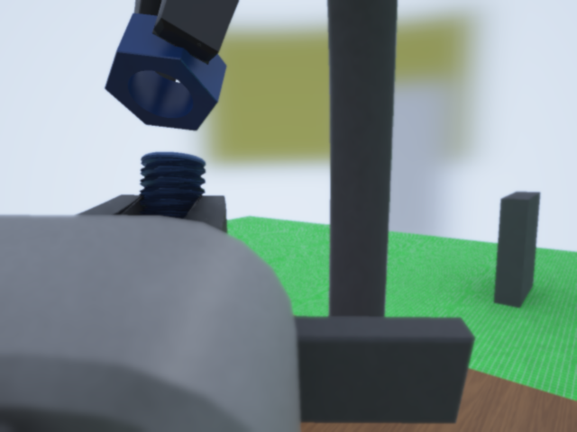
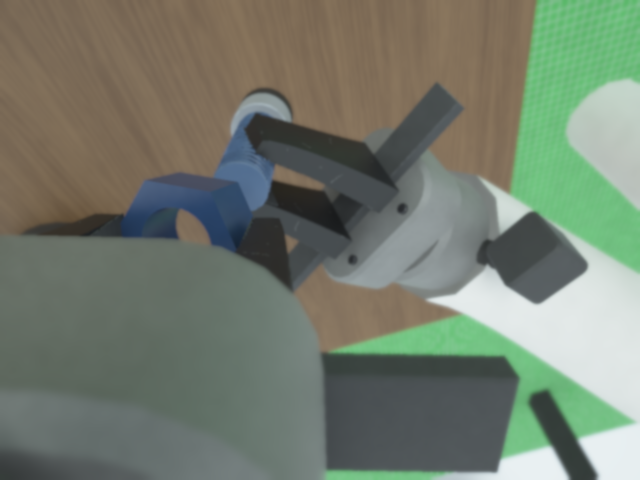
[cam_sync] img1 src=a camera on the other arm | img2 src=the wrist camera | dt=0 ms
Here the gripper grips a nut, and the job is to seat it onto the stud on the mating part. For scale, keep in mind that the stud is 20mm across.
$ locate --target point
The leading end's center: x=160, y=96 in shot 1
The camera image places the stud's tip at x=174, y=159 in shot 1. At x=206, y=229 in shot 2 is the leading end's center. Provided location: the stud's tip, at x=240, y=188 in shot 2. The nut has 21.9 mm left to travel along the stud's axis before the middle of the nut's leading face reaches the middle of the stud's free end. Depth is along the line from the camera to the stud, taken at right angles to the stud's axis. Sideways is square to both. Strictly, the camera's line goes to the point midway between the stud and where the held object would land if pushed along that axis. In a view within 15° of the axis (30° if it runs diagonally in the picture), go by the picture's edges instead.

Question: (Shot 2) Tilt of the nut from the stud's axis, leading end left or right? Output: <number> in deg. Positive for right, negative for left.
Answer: +19

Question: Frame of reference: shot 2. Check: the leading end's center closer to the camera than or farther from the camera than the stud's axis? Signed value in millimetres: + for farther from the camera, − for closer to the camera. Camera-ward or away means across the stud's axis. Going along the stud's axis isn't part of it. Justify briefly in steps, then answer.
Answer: Shot 2: leading end at x=206, y=229, stud at x=240, y=188
Shot 1: leading end at x=160, y=96, stud at x=174, y=159
Let g be the gap along the axis, d the offset away from shot 2's camera, and s the offset to the right in shot 2
s ≈ -5.0 mm
In shot 2 it looks 15.1 mm out along the axis: 0.48 g + 0.87 d + 0.03 s = 15.1
In shot 1 it looks 20.0 mm out along the axis: 0.97 g - 0.02 d + 0.24 s = 20.0
Solving: g = 22.0 mm, d = 5.4 mm
Answer: +5.4

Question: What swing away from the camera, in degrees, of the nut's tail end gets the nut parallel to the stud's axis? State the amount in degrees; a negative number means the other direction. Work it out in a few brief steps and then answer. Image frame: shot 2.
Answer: Leading end at x=206, y=229
10 mm back along its center line: x=189, y=238
If it were straight, that would be at x=198, y=248
The difference has a component of 4.7 px closer to the camera
At about 2.83 px/mm, that's 4.7 / 2.83 = 1.7 mm
Its tail end leans asin(1.7 / 10) = 10° that way, so its leading end points farther from the camera
Answer: +10
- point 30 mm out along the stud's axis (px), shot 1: x=177, y=66
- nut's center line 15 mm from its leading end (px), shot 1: x=171, y=63
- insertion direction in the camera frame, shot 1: [-0.01, 0.99, -0.10]
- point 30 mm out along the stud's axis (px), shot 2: x=222, y=236
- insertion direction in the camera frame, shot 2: [0.02, -0.56, 0.83]
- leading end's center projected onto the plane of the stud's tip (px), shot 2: x=221, y=195
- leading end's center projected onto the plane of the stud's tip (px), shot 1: x=158, y=162

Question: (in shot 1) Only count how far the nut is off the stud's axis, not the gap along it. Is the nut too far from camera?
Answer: Yes

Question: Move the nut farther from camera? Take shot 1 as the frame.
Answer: No

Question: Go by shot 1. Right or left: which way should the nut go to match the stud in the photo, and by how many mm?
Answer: Right, 4.8 mm

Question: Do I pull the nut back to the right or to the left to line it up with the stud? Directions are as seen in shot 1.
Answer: right
